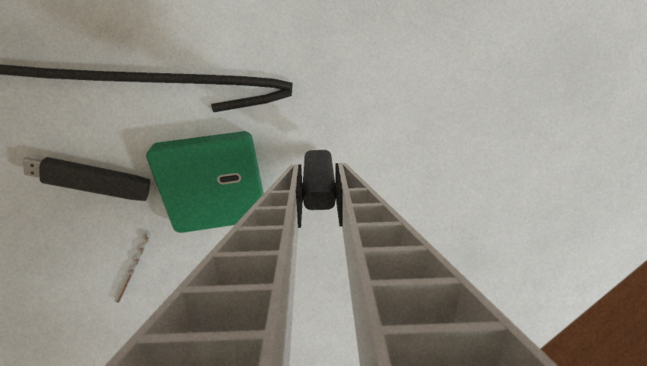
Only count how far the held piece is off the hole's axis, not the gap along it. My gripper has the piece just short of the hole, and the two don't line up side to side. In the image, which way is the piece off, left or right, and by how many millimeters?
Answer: Right, 39.9 mm

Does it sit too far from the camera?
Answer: No.

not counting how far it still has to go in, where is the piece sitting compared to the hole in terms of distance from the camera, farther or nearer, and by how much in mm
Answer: nearer, 12.7 mm

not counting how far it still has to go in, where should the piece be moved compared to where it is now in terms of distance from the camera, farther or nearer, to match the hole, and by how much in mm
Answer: farther, 12.7 mm

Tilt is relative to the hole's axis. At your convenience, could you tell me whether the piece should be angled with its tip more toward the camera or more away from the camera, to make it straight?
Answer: Toward

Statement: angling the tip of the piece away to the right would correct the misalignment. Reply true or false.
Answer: false
